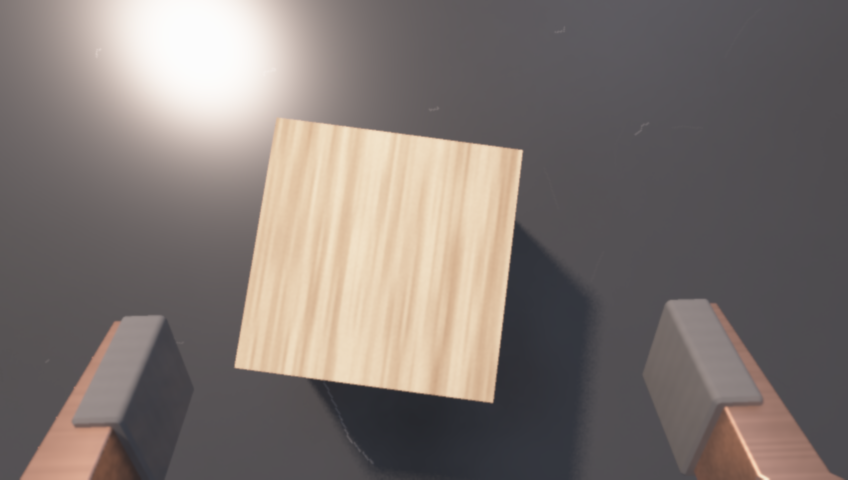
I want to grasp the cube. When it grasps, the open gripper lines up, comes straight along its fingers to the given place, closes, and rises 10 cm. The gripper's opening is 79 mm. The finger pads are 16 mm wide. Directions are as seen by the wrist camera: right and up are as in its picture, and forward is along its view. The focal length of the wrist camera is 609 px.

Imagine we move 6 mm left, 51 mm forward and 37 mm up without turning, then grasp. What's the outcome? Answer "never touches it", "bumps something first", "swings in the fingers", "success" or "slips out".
success

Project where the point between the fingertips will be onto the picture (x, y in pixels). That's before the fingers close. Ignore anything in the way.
(397, 162)
